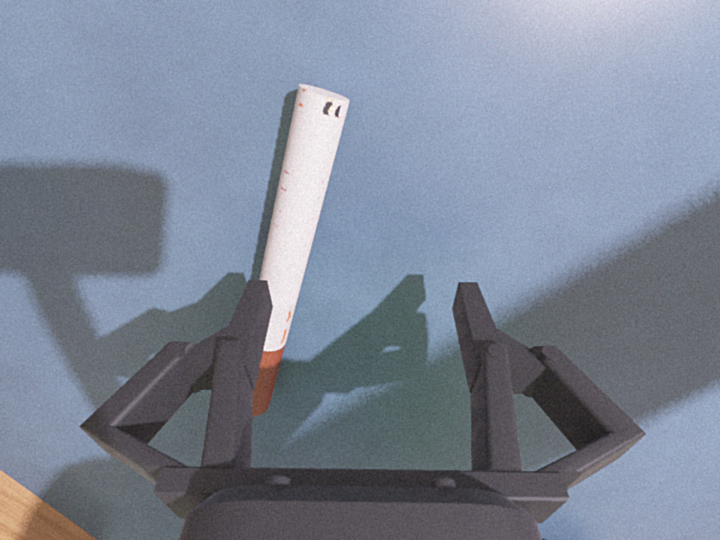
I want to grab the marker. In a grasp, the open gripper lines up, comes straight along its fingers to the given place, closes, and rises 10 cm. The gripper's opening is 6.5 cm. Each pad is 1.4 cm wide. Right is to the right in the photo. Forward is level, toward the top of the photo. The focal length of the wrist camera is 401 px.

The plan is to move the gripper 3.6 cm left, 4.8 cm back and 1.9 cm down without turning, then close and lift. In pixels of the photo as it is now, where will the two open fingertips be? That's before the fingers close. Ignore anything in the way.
(211, 359) and (354, 361)

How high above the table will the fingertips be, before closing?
0.5 cm

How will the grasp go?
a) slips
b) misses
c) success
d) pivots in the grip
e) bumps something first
c

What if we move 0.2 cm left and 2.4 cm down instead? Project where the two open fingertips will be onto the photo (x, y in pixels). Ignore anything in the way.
(278, 262) and (439, 264)

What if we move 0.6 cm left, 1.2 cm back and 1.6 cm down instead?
(266, 297) and (428, 299)
